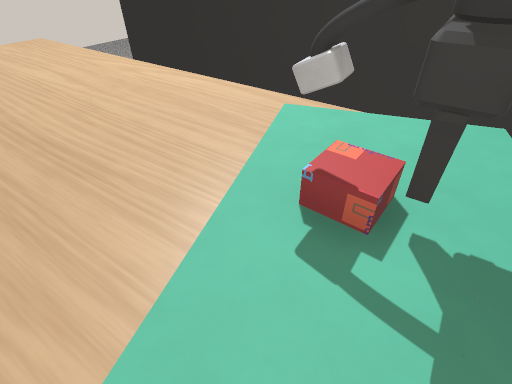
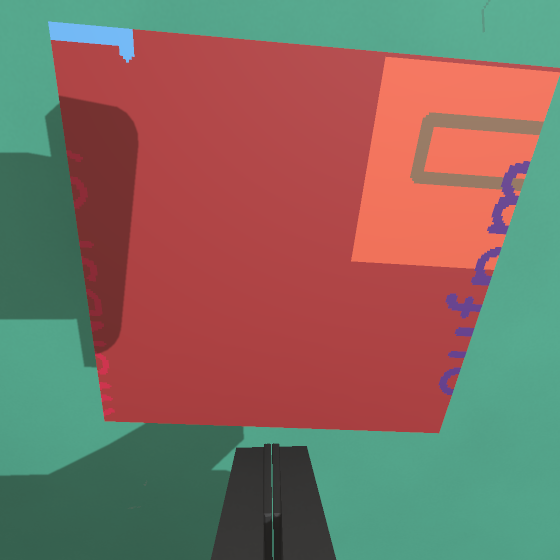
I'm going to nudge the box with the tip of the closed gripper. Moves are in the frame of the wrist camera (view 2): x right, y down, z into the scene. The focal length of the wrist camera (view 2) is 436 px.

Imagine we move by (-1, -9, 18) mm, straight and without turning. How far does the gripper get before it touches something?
All the way

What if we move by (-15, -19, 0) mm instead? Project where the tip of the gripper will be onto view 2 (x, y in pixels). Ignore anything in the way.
(209, 386)

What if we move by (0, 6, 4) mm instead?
(272, 486)
